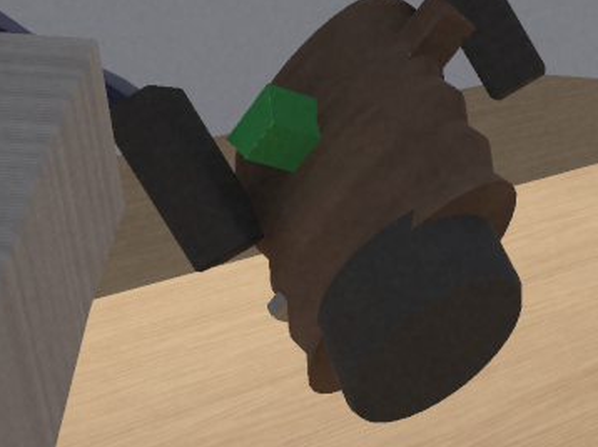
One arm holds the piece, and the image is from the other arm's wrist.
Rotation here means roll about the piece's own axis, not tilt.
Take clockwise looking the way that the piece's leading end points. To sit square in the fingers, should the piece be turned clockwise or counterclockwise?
counterclockwise

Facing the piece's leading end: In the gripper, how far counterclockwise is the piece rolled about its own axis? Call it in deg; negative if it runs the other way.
27

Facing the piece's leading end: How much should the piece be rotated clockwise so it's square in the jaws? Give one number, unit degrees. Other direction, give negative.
27
